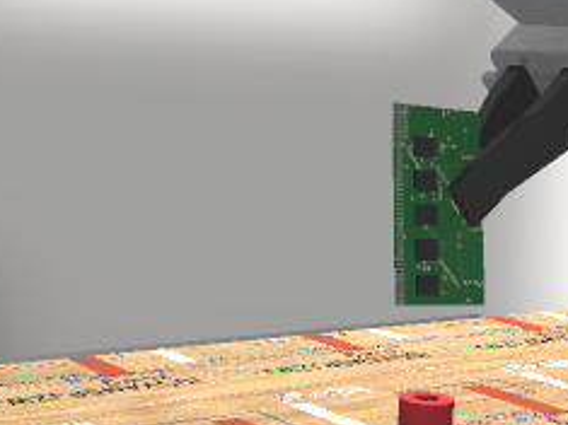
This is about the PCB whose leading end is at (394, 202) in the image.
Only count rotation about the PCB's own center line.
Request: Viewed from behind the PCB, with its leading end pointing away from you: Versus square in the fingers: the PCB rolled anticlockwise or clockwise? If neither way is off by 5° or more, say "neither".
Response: clockwise
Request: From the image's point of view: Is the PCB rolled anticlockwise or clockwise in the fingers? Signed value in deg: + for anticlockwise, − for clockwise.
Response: 9
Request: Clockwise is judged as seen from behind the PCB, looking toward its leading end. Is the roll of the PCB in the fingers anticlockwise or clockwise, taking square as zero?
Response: clockwise
